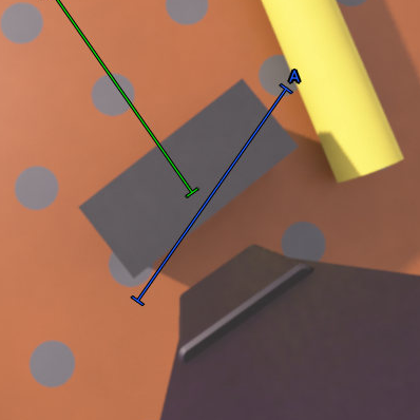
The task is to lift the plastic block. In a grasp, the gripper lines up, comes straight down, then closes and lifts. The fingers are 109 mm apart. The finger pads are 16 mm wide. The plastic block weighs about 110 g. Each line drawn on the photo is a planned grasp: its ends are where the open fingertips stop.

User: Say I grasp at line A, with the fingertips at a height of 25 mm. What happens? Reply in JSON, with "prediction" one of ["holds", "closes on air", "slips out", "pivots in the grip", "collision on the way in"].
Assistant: {"prediction": "holds"}
